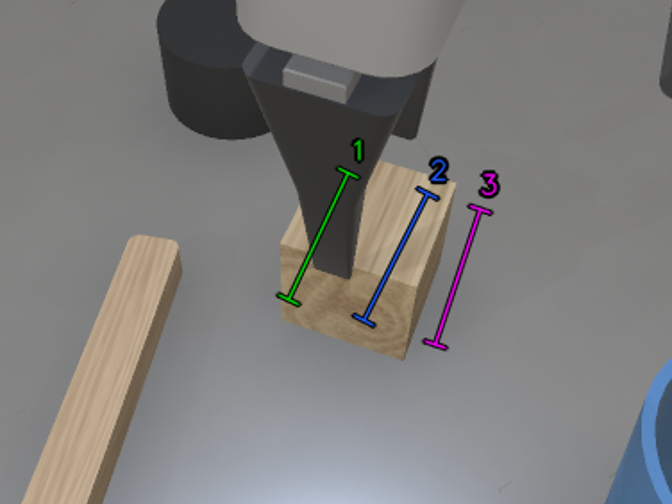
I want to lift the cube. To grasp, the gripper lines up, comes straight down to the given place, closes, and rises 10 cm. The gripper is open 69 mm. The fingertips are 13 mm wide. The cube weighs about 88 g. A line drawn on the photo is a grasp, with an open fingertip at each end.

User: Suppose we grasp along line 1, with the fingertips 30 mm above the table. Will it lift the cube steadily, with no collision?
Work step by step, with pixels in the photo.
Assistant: Open fingertips: (288, 299) and (348, 173)
Way in: clear.
The fingers overlap it by 23 mm from their tips.
Width at the pads: 52 mm
Once gripped, the pads press on it head-on.
Weight: about 88 g
Center of mass: (366, 253), 23 mm horizontally from the middle of where it's gripped
The pads can hold that.
Answer: Yes.
